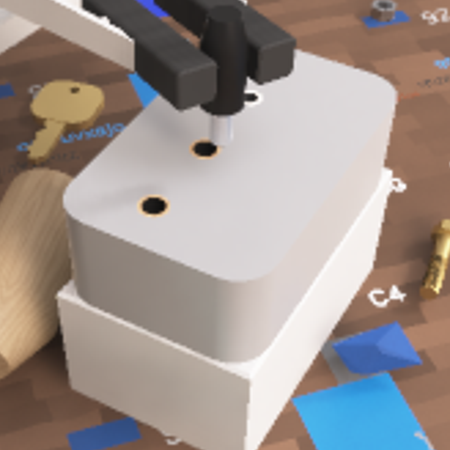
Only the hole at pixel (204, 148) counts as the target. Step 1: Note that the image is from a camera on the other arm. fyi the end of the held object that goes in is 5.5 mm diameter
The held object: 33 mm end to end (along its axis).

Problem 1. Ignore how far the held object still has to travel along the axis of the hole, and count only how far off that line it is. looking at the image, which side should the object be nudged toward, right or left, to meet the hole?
left
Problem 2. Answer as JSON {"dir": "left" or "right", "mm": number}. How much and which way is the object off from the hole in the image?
{"dir": "right", "mm": 3.8}
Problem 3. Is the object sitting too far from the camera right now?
No
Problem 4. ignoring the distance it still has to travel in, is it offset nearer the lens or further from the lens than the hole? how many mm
nearer the lens, 8.5 mm
